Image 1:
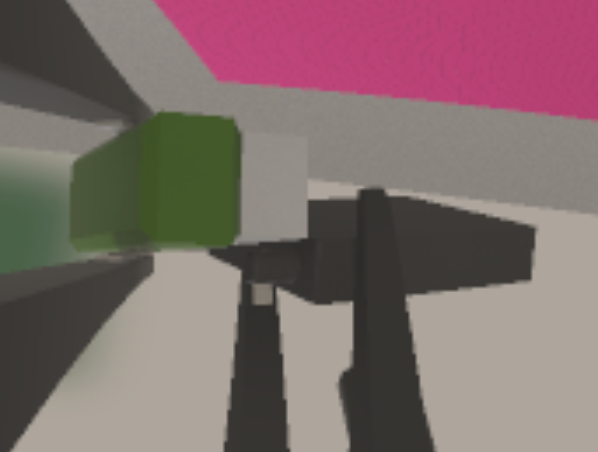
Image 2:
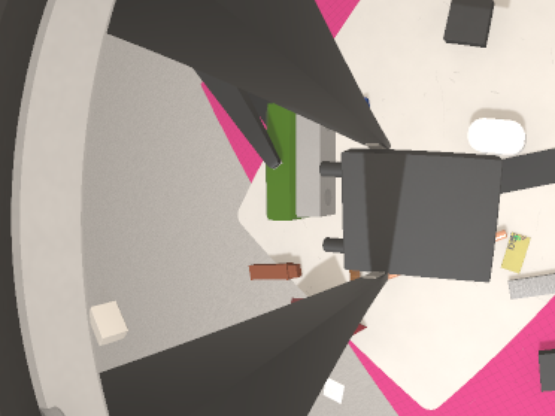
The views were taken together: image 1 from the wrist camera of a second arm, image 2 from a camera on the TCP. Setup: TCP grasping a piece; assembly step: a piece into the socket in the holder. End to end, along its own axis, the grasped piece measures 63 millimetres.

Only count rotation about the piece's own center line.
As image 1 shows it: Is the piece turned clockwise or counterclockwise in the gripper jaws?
clockwise

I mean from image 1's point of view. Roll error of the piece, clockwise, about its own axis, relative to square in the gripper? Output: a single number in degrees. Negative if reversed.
17

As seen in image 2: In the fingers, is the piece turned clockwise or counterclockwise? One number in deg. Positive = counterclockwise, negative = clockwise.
17
